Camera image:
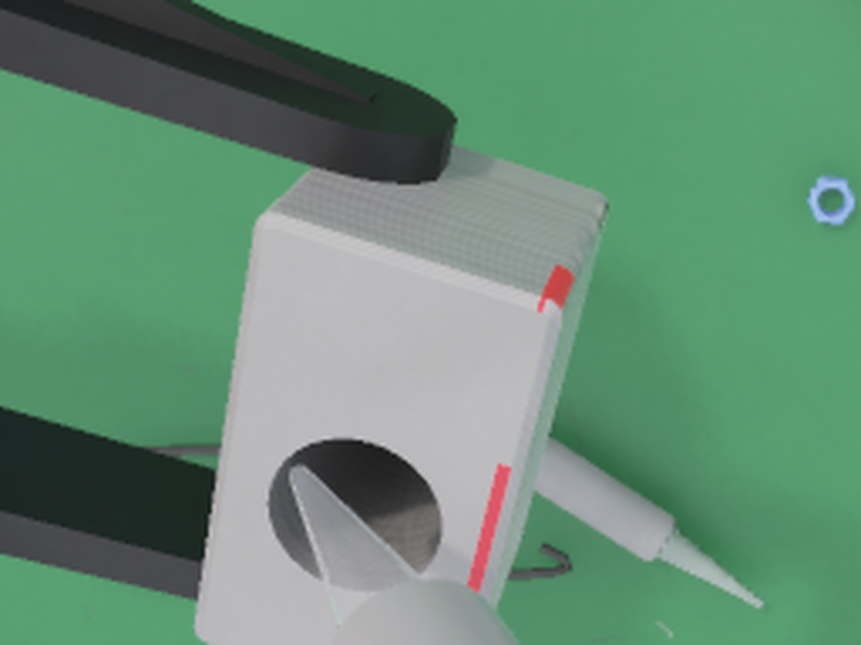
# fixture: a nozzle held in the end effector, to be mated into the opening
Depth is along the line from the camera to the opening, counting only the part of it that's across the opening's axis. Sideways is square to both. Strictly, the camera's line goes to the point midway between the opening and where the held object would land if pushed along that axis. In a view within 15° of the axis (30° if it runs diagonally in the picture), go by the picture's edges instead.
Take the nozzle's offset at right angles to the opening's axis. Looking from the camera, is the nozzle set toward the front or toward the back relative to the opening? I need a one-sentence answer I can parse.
It is set toward the front.

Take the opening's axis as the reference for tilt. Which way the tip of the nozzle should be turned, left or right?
It should be turned to the right.

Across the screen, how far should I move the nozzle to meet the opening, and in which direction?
6 mm to the right

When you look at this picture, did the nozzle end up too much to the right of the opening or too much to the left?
left
